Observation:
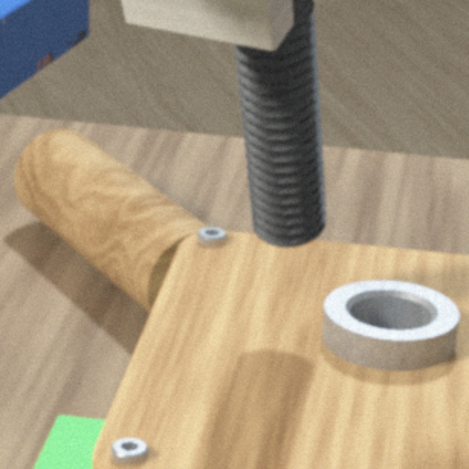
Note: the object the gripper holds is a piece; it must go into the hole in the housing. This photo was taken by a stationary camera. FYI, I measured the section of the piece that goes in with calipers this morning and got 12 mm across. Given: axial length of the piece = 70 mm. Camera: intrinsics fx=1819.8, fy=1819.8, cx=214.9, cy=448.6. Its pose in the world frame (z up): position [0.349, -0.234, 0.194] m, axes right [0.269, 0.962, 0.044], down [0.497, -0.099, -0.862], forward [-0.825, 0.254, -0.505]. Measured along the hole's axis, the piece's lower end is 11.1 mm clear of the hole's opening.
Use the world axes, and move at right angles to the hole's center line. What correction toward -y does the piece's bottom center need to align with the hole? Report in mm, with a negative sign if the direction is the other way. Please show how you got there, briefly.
Move to the right ≈ 17.2 mm, along [0.36, 0.93, 0.00]
Move further from the camera ≈ -4.6 mm, along [-0.93, 0.36, 0.00]
y: 17.2 × 0.93 + -4.6 × 0.36 = 14.3 mm
=> -14.3

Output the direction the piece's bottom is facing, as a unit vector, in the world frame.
[-0.26, 0.21, -0.94]

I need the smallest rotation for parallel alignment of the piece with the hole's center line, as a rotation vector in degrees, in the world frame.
[-12, -15, 0]

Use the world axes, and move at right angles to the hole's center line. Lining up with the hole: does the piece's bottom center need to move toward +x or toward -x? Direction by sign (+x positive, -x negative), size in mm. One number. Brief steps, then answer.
Move to the right ≈ 17.2 mm, along [0.36, 0.93, 0.00]
Move further from the camera ≈ -4.6 mm, along [-0.93, 0.36, 0.00]
x: 17.2 × 0.36 + -4.6 × -0.93 = 10.5 mm
=> 10.5

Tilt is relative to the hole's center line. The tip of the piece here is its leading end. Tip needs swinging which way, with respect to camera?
Toward the camera.

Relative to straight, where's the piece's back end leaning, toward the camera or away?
It's leaning toward the camera.

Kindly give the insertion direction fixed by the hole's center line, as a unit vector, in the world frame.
[0.00, 0.00, -1.00]

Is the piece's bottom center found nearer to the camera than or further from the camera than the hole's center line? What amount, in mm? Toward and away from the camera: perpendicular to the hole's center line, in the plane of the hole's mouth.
4.6 mm further

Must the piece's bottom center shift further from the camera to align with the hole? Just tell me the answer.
No

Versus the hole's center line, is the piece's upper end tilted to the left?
Yes

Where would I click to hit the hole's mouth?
(391, 309)

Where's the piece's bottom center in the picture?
(289, 224)

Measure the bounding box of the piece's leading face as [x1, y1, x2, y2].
[253, 201, 326, 249]

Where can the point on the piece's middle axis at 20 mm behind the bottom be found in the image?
(281, 124)

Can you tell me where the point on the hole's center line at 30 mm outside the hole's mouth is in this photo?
(410, 129)

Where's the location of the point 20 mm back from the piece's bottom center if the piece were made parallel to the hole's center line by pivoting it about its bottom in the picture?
(298, 103)

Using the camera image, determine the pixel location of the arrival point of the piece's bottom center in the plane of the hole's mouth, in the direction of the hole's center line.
(285, 288)
